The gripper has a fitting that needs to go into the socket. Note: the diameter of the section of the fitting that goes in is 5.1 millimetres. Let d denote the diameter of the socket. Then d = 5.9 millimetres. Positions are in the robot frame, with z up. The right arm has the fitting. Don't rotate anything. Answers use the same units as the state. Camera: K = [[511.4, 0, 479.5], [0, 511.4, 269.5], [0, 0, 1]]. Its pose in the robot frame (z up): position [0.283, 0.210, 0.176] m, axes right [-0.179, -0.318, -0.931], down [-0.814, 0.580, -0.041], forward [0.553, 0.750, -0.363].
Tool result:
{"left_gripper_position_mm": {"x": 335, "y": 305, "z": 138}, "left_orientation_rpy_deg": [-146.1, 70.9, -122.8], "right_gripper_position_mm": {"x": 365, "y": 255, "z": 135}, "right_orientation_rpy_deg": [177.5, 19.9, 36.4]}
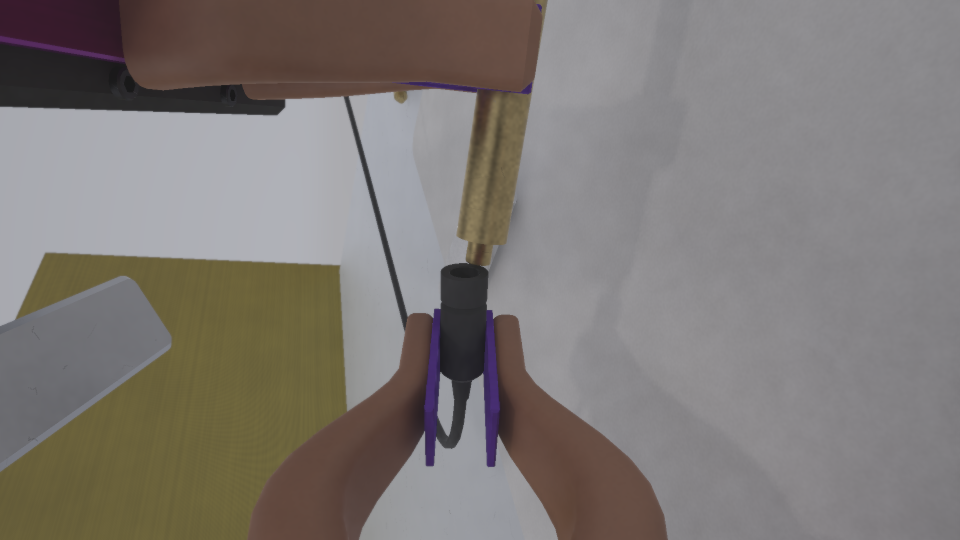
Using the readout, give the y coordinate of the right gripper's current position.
255

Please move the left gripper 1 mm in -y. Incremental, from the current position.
{"x": 0, "y": -1, "z": 0}

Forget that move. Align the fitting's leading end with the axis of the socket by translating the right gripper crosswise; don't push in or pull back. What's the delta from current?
{"x": -1, "y": 0, "z": 3}
